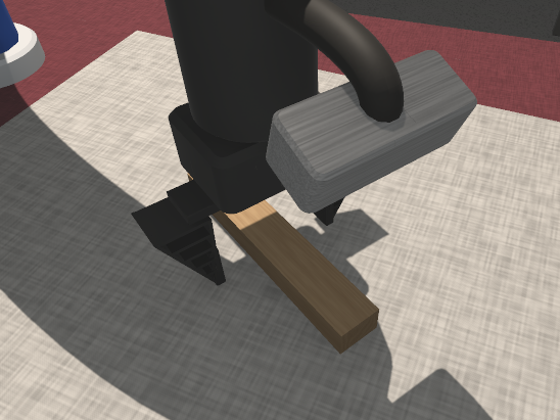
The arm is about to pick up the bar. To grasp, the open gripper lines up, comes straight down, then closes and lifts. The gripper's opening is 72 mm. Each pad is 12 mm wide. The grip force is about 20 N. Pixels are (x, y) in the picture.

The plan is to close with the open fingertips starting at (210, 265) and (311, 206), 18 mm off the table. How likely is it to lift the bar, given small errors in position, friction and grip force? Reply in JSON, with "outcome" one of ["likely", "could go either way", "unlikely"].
{"outcome": "could go either way"}
